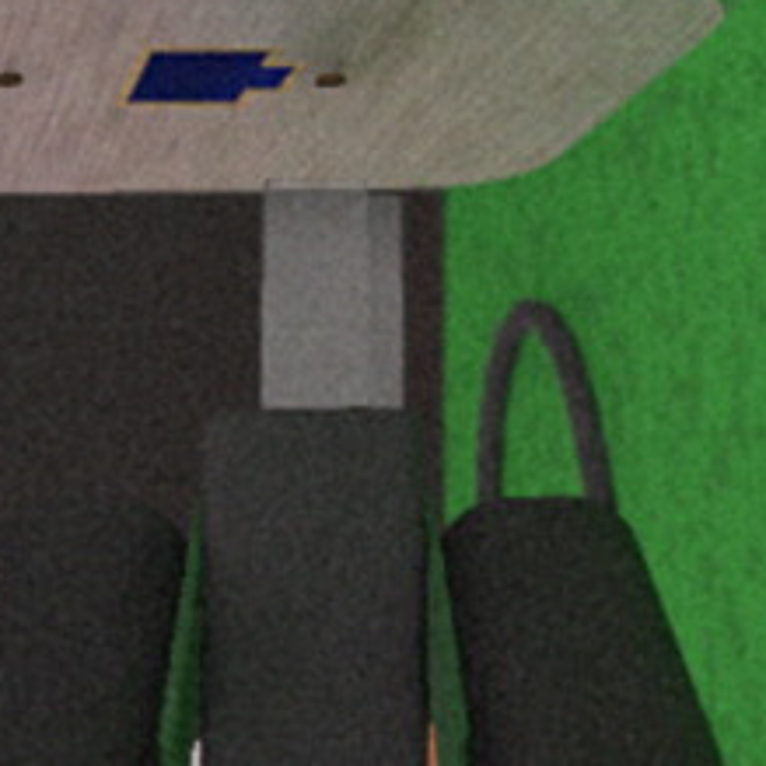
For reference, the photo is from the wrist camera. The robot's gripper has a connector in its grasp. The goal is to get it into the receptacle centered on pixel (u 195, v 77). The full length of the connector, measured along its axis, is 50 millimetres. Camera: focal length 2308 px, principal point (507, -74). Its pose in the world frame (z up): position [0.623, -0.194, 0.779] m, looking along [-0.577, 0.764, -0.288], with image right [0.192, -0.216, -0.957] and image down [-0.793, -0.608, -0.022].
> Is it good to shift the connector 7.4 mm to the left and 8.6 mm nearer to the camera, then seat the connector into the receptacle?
Not yet. Tilt the connector's tail end 3° to the right and 5° further from the camera, pivoting on its tip. Twist it 12° clockwise, as seen from its tail end. Then make that move, and guide it straight in.
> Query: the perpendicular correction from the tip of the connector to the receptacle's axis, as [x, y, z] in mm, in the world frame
[5.9, -3.9, 8.9]
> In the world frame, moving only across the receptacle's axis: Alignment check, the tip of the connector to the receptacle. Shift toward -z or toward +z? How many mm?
+z, 8.9 mm
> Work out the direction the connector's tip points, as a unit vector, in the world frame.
[0.48, 0.87, -0.07]
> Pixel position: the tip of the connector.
(316, 204)
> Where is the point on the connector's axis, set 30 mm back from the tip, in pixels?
(314, 676)
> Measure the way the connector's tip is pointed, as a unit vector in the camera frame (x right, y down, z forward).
[-0.03, -0.91, 0.41]
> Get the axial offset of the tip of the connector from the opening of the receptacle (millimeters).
6.7 mm
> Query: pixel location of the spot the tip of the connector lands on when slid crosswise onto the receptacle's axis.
(199, 181)
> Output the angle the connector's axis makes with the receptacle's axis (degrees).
6°
